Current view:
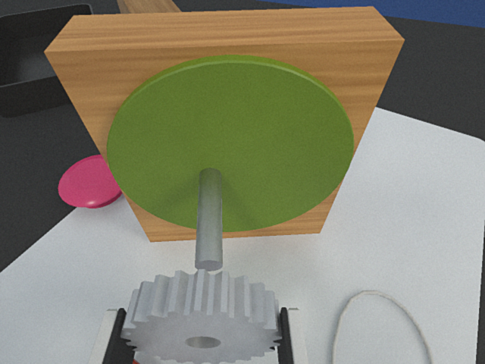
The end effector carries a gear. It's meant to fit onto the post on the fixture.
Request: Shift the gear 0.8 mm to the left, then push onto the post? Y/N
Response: No. That move goes the wrong way. Tilt the gear's back end 3° to the right and 7° away from the viewer, pivoting on its leading end. Move the gear 0.8 mm to the right. Then guide it straight on.
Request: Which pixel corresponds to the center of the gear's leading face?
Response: (205, 305)
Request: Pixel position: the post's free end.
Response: (208, 266)
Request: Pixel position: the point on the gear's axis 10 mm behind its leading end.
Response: (203, 337)
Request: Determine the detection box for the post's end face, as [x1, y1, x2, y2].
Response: [194, 260, 222, 271]
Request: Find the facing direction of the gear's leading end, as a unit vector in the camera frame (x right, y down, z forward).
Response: [-0.01, -0.68, 0.73]
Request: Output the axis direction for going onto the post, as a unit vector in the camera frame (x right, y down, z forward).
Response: [-0.05, -0.77, 0.63]
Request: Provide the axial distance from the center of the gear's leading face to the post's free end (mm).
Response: 14.4 mm
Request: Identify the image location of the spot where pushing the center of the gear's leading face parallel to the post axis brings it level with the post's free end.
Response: (206, 266)
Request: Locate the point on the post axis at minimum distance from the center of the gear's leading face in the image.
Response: (208, 305)
